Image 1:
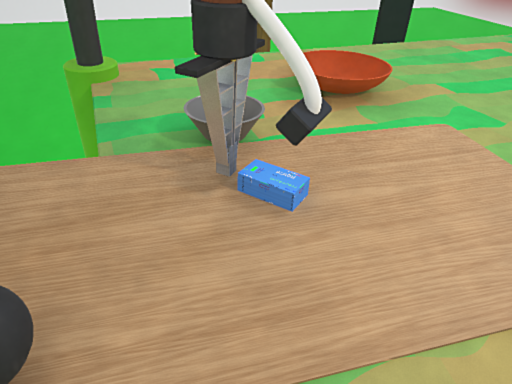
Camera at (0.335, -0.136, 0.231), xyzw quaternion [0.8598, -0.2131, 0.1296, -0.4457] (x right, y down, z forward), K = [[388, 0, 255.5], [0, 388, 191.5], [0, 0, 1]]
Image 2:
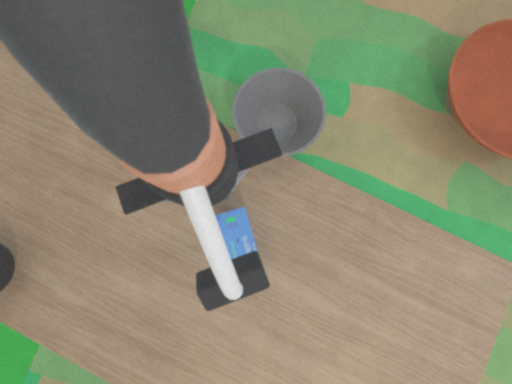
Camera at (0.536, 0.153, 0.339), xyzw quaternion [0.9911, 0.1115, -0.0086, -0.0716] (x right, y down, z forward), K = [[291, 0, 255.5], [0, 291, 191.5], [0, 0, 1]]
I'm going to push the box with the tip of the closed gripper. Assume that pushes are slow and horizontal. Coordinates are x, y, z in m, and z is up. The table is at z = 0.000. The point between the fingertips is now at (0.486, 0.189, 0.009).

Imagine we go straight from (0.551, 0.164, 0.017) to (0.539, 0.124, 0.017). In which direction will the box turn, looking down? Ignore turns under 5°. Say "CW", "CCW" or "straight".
CW
